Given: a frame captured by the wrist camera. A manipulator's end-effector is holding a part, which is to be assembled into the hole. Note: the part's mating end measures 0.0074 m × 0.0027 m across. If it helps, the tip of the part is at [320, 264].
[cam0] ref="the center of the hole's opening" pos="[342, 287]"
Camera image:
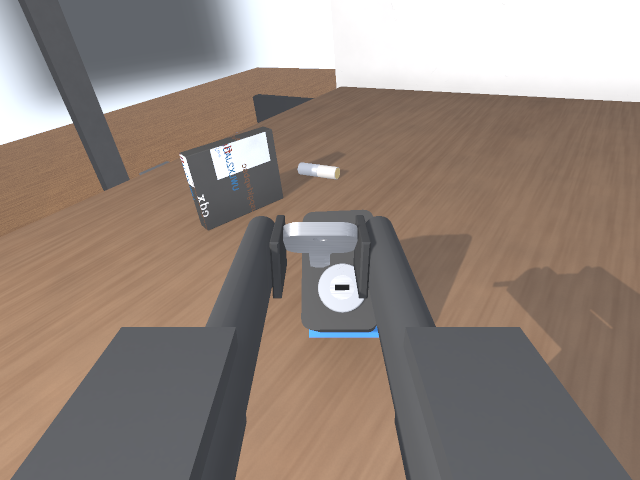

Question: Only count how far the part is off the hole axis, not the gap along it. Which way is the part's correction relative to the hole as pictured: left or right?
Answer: Right

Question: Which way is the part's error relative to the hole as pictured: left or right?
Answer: Left

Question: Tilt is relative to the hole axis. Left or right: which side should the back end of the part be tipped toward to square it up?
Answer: Left

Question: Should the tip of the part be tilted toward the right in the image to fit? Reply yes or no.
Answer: yes

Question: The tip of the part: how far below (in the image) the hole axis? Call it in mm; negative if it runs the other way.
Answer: 0
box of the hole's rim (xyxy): [334, 284, 349, 290]
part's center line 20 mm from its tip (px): [320, 252]
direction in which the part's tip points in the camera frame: [0.00, 0.27, 0.96]
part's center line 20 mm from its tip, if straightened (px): [312, 252]
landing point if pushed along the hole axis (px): [334, 287]
